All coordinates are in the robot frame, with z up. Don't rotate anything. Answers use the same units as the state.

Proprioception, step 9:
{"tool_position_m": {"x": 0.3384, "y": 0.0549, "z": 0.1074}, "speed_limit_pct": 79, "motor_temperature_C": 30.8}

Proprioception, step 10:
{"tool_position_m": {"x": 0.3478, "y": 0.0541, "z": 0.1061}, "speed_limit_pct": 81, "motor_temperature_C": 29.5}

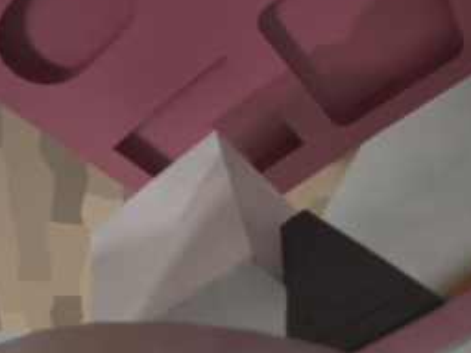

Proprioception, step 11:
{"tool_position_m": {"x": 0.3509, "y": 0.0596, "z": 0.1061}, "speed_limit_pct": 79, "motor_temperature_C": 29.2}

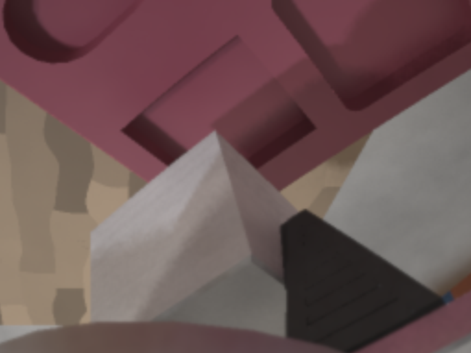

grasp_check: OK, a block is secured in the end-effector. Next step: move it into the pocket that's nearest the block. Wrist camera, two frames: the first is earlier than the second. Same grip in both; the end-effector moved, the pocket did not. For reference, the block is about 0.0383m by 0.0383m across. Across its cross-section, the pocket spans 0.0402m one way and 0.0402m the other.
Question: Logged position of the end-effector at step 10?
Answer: {"x": 0.3478, "y": 0.0541, "z": 0.1061}
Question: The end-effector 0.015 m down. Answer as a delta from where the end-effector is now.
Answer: {"x": 0.0000, "y": 0.0000, "z": -0.0150}
